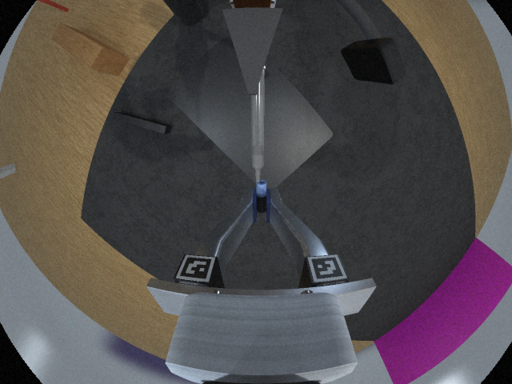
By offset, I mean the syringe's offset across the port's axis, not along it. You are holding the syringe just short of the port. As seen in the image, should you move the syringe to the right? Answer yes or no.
Yes
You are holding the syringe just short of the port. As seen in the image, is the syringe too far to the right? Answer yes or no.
No
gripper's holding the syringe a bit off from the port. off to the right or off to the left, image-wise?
to the left
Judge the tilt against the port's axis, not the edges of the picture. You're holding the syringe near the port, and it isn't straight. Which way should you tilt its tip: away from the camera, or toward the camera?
away
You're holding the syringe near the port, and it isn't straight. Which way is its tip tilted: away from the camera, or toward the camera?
toward
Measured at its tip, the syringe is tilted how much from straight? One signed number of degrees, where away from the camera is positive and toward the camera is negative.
-2.2°
